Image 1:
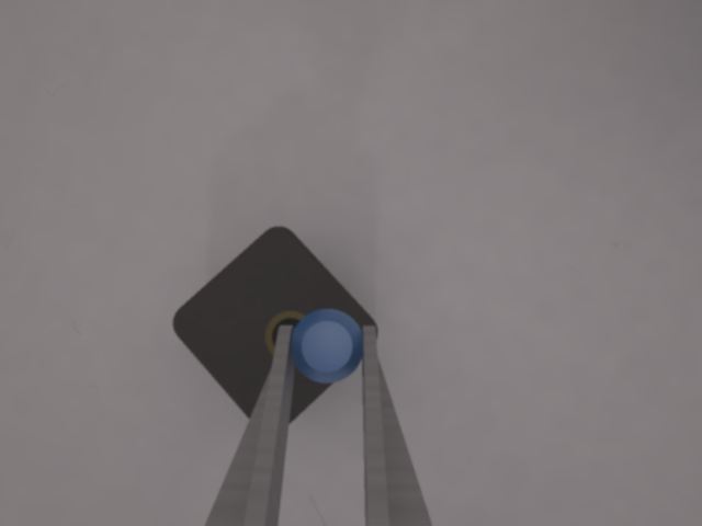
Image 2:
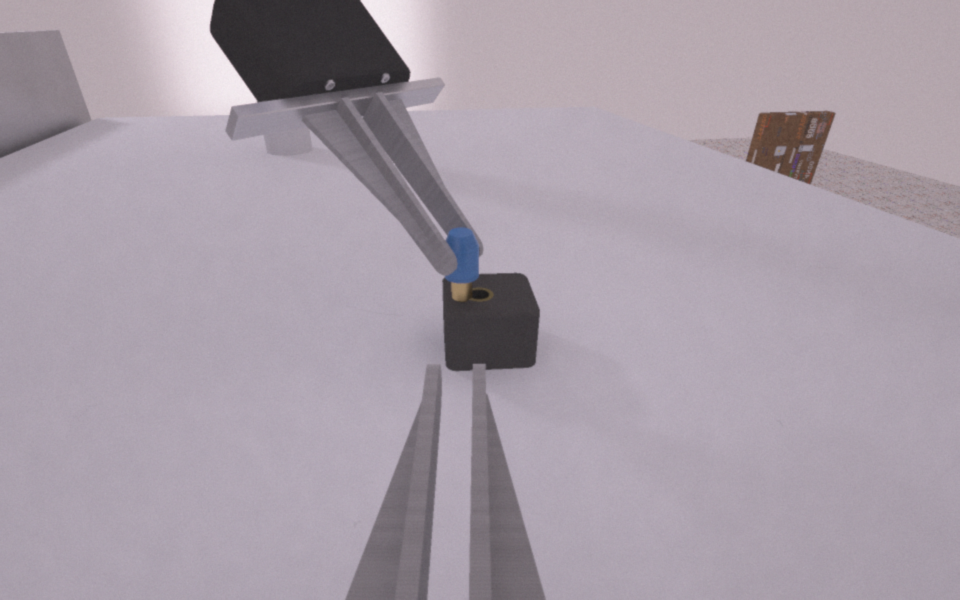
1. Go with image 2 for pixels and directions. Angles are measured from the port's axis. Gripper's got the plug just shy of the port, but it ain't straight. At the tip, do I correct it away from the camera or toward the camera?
Toward

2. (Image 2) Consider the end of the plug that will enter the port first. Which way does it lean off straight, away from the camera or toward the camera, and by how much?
Away from the camera, 3°

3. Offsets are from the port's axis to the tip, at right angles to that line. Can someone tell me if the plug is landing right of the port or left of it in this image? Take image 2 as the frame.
It's landing left of it.

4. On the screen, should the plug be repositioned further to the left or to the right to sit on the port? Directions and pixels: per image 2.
It should be repositioned further to the right.

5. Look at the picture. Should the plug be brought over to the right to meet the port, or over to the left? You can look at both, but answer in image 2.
right

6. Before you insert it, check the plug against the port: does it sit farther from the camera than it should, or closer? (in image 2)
Closer
